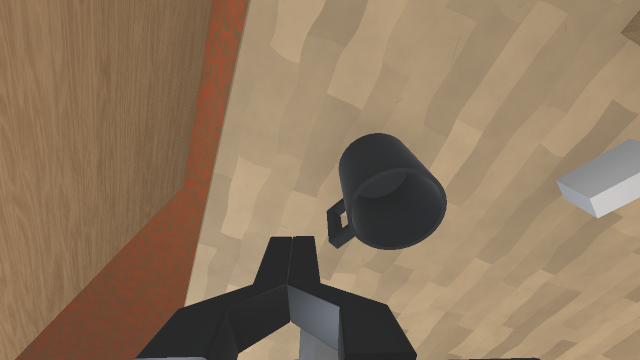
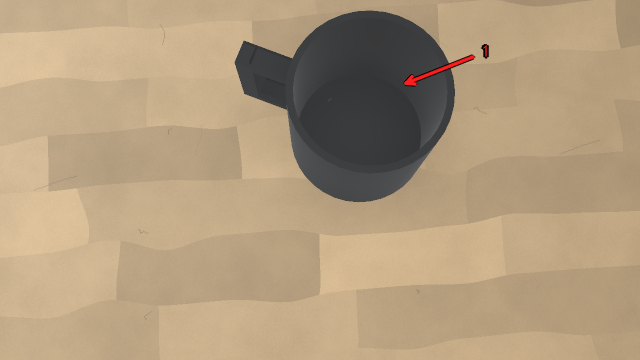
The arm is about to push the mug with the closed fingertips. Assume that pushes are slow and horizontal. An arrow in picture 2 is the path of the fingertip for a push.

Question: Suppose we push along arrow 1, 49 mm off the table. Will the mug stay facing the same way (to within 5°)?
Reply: Yes.
